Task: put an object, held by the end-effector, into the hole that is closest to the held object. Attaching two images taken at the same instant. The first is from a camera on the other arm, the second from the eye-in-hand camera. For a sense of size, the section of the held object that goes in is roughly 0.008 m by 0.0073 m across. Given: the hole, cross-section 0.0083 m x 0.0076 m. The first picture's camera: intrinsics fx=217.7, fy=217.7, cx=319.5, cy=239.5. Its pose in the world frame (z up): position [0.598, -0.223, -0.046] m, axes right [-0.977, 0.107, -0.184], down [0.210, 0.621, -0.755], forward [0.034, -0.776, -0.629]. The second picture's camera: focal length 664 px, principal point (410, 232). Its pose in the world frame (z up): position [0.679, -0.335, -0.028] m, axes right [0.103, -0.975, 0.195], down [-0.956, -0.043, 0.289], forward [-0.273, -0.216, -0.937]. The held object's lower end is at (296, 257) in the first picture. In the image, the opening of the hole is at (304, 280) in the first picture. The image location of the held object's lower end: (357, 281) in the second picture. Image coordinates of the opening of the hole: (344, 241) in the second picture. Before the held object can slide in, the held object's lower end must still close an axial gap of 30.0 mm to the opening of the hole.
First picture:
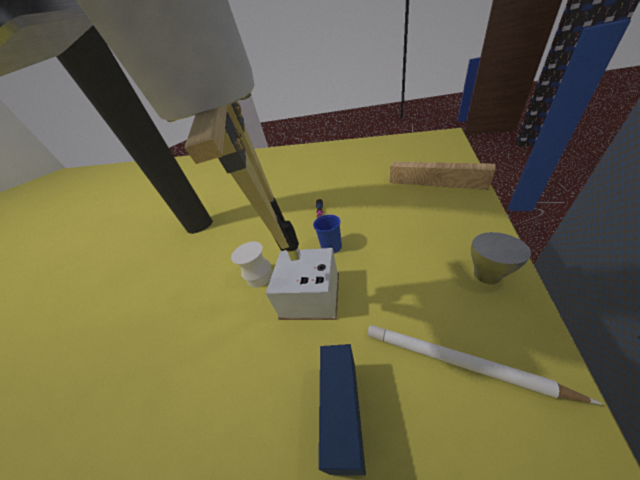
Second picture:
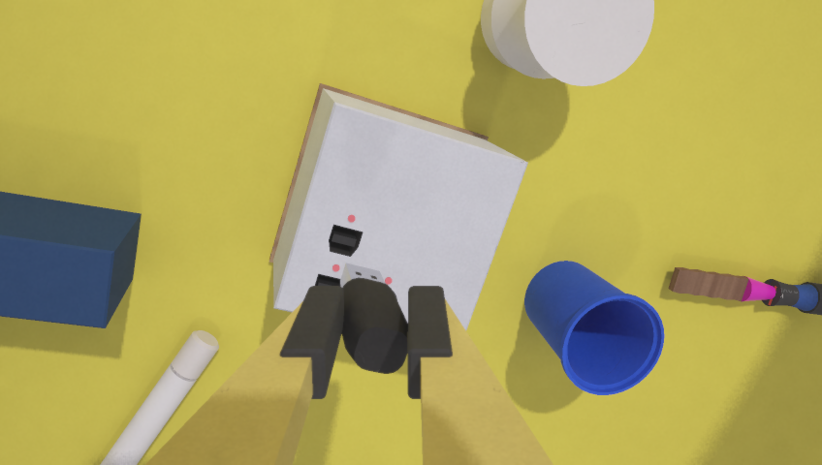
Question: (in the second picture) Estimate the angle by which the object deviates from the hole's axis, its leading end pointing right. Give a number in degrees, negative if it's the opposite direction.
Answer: 0
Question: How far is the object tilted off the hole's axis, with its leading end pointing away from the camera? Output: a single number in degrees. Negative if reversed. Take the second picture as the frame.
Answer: 0
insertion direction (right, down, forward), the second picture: [-0.20, -0.29, 0.94]
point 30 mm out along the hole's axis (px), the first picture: (296, 257)
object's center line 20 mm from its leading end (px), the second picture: (370, 317)
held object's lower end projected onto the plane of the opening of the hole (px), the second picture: (344, 241)
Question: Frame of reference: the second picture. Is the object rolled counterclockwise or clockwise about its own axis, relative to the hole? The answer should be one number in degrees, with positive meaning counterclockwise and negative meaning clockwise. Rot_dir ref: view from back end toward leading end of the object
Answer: 0
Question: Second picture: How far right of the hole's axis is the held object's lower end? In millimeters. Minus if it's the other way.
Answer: 0.0
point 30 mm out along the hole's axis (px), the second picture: (357, 281)
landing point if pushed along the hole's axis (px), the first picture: (304, 280)
